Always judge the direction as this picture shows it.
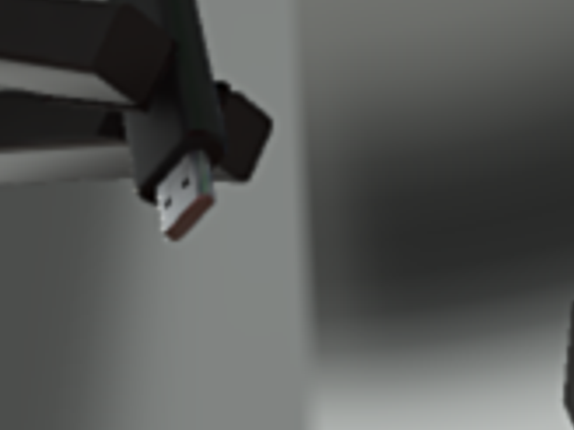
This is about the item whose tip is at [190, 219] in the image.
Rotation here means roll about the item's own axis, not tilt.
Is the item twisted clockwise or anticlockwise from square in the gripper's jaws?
anticlockwise
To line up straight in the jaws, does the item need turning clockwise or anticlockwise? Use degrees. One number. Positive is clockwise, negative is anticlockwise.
+16
